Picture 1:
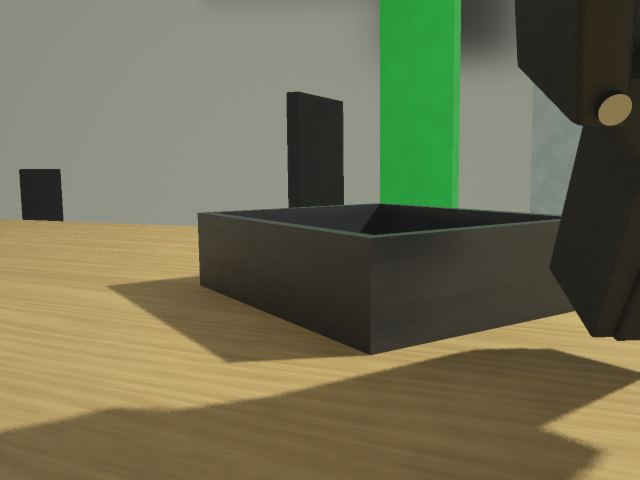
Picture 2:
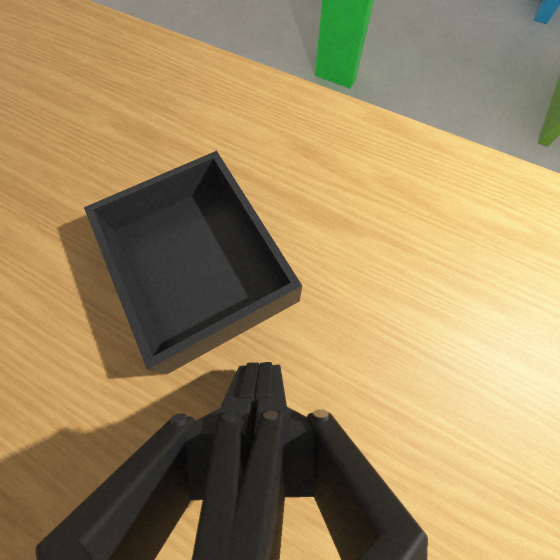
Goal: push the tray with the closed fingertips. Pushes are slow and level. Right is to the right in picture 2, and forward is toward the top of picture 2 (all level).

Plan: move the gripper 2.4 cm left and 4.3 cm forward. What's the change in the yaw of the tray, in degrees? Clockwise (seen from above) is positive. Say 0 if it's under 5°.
0

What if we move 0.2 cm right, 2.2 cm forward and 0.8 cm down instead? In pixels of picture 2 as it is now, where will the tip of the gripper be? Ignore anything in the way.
(267, 342)

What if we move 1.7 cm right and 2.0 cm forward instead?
(297, 342)

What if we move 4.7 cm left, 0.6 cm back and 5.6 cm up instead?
(75, 404)
